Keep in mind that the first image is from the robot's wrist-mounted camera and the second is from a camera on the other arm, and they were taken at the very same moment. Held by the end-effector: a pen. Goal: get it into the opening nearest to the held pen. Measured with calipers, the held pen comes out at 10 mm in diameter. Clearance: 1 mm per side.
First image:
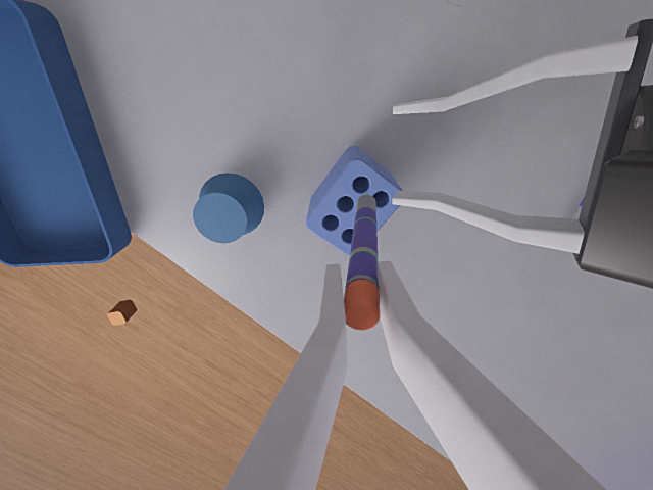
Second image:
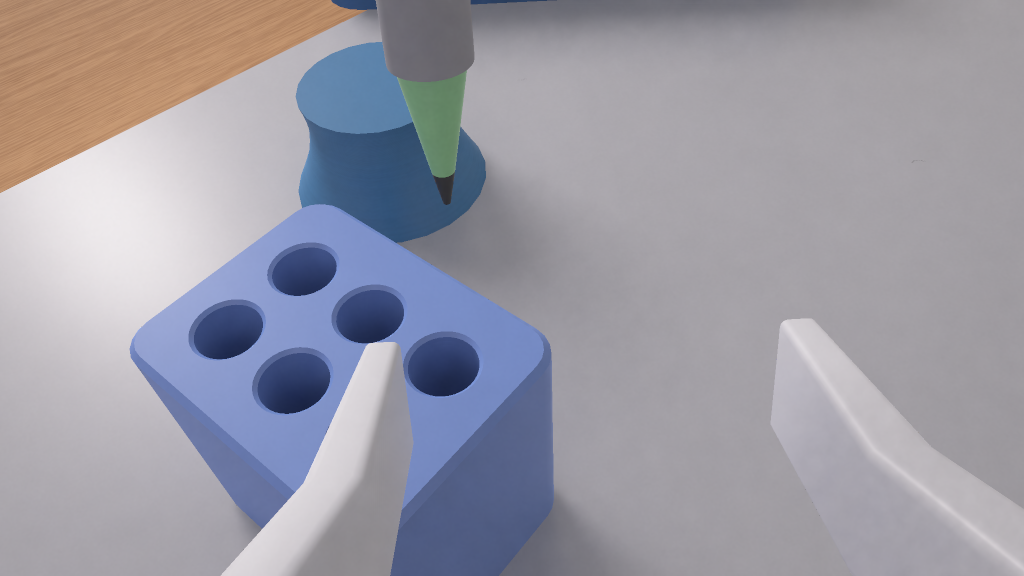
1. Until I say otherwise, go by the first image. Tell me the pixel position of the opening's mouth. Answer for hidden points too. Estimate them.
[361, 184]

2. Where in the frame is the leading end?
[367, 193]

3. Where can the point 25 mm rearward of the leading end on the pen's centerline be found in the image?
[366, 206]

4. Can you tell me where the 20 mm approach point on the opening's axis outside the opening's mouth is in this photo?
[363, 192]

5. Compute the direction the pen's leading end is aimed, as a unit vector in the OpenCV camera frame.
[0.13, -0.42, 0.90]

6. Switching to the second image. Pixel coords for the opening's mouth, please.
[443, 363]

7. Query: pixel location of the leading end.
[447, 202]

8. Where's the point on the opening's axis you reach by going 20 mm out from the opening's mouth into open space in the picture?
[427, 285]

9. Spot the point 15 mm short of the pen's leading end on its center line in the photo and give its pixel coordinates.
[435, 100]

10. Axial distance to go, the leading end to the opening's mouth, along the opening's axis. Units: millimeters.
37.1 mm

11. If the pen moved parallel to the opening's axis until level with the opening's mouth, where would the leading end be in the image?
[471, 364]

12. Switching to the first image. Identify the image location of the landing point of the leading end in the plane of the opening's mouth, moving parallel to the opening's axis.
[361, 177]

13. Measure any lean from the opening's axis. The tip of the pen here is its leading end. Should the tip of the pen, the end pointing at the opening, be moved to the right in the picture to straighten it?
No

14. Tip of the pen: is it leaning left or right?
Right.

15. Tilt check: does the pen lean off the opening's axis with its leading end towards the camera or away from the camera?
Away

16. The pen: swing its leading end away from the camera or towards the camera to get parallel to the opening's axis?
Towards

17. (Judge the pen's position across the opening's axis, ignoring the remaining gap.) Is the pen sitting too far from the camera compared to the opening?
No

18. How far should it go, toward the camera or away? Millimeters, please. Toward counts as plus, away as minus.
-4.4 mm

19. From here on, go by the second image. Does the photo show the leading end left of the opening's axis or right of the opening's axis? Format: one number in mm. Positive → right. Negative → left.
4.6

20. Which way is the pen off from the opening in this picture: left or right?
right
